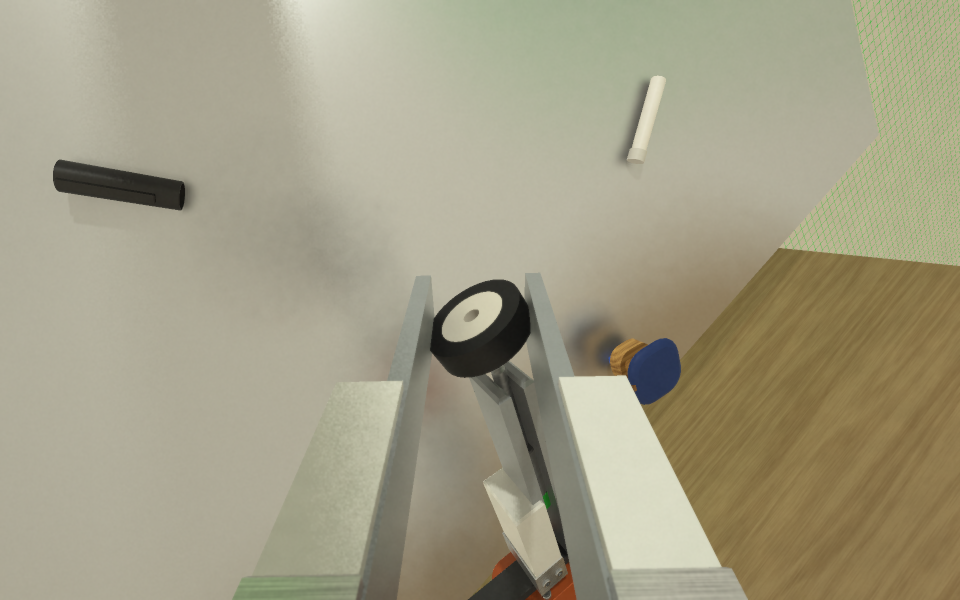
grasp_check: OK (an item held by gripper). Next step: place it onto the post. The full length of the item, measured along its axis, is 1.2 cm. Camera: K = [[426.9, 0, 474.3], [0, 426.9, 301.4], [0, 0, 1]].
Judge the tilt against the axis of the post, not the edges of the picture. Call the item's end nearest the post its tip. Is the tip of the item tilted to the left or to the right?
The tip is tilted to the right.
